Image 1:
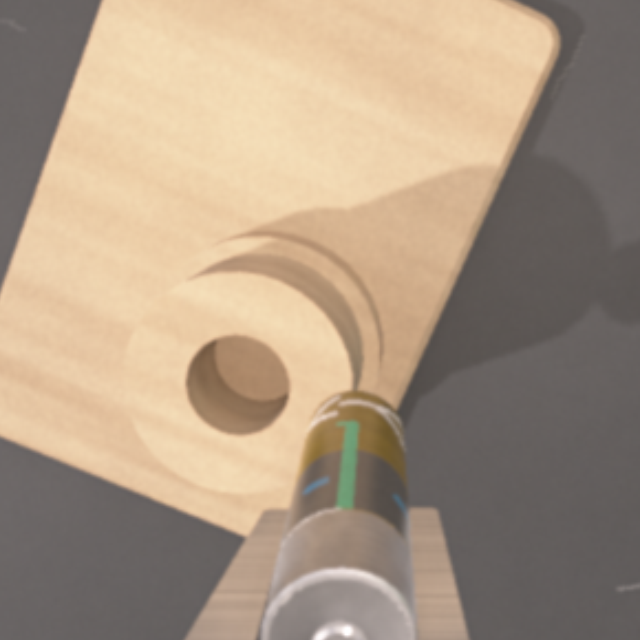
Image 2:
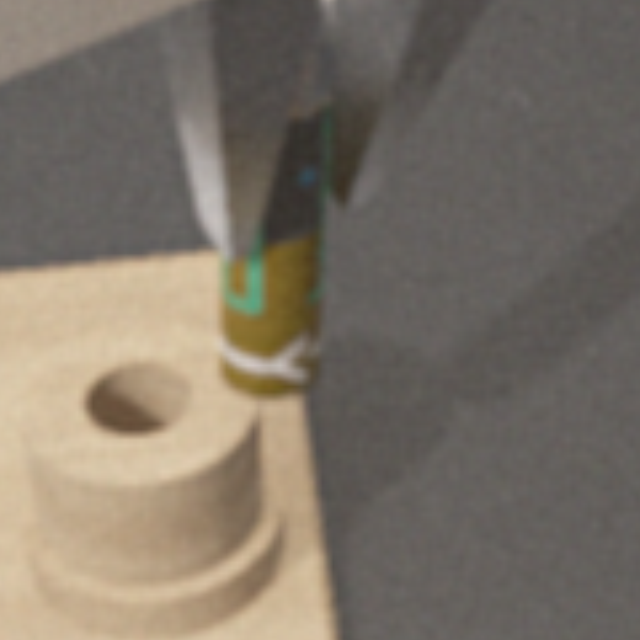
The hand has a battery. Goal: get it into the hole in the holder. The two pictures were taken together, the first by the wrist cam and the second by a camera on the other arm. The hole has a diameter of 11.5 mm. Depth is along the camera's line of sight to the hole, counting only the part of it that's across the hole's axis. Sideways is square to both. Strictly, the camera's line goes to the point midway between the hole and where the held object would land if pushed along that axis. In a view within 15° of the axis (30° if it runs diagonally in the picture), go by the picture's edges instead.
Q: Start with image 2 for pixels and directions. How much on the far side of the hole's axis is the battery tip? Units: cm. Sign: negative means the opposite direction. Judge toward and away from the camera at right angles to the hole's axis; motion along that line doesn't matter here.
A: 0.07
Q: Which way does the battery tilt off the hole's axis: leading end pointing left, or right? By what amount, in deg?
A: 3° left
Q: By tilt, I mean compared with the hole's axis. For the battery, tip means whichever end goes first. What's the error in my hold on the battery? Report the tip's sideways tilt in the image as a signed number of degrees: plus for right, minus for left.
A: -3°
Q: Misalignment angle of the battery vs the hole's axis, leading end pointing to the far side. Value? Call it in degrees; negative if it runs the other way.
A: -1
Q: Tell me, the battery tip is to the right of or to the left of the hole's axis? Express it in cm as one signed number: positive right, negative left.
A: 1.39
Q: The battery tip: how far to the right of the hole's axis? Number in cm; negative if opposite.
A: 1.39
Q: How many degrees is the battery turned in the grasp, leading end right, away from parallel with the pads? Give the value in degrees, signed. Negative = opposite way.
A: -6
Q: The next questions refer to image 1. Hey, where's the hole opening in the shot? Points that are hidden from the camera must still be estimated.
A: (237, 385)
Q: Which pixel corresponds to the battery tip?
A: (355, 435)
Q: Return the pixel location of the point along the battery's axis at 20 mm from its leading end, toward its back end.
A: (350, 505)
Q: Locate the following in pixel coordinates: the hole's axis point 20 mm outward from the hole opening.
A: (192, 443)
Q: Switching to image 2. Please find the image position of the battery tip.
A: (269, 370)
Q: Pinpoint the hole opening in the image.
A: (137, 399)
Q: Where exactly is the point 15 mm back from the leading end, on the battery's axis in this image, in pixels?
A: (271, 252)
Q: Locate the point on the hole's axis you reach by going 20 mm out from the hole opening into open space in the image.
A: (118, 245)
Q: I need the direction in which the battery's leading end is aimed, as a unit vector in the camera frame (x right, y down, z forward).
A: [0.03, 0.66, 0.75]
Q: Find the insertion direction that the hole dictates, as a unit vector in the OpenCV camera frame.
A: [0.09, 0.64, 0.77]
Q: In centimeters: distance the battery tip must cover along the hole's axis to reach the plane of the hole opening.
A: 0.16 cm
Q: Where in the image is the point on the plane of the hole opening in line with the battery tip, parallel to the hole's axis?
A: (269, 382)
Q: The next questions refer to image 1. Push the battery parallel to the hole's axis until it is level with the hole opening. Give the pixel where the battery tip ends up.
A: (356, 430)
